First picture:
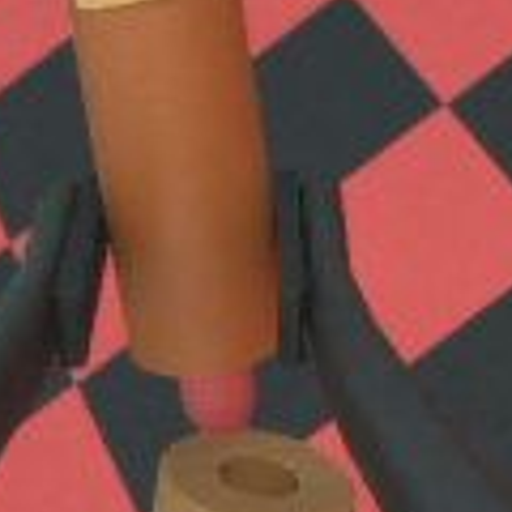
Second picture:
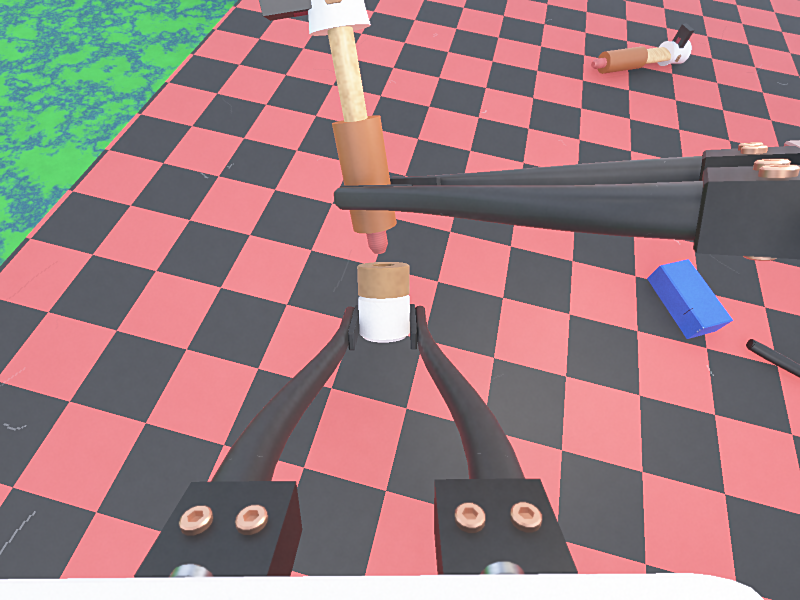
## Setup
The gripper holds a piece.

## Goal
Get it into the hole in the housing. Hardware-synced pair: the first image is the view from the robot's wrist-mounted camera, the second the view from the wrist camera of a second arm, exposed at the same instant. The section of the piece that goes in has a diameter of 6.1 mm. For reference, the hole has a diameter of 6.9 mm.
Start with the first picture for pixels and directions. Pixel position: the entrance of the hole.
(258, 475)
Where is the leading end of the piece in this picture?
(224, 428)
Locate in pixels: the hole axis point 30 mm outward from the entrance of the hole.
(317, 144)
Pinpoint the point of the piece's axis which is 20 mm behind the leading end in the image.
(188, 208)
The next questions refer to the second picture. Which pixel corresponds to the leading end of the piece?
(379, 251)
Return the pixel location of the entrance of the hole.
(383, 264)
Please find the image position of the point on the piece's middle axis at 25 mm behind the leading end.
(365, 170)
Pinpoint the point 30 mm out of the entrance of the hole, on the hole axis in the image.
(380, 168)
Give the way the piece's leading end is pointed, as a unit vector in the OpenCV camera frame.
[0.14, 0.88, 0.46]
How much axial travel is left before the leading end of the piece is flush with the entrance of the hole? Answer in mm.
5 mm
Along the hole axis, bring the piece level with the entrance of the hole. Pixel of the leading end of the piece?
(379, 266)
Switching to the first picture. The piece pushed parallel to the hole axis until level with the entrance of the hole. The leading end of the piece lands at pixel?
(216, 476)
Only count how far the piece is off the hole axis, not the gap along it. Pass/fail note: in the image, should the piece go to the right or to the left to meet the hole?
To the right
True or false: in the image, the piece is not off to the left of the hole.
False
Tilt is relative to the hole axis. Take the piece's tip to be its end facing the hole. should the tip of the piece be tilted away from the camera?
no
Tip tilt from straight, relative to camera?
3° away from the camera.
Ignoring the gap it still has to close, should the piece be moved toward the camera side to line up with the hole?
No
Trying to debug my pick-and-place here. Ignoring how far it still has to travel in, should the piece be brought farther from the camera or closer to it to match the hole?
Farther
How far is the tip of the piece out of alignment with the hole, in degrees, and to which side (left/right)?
17 degrees, right
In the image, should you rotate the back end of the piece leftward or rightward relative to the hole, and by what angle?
Rightward, 17°
